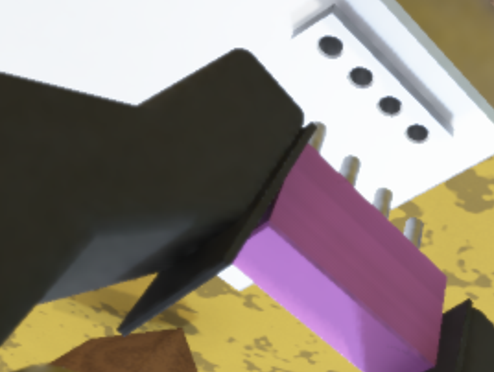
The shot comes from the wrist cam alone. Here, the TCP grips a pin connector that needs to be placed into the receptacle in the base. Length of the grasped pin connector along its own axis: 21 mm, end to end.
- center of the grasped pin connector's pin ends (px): x=368, y=178
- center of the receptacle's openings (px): x=375, y=92
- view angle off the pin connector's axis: 36.5°
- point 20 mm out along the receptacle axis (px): x=353, y=209
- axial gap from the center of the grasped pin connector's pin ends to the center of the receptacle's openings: 14.8 mm
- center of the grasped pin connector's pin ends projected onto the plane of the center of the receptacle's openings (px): x=383, y=95
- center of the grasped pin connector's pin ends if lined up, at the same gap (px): x=359, y=175
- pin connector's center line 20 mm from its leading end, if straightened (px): x=342, y=323
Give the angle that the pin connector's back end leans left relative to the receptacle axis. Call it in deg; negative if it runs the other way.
2.7
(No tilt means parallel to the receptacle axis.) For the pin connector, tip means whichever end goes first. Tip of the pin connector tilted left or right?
Right
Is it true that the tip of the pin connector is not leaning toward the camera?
Yes
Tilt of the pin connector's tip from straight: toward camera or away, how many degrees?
Away, 6.3°
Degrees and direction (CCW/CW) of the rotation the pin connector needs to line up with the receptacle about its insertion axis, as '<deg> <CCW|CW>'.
1.5 CW
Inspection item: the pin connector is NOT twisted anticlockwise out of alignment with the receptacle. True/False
False
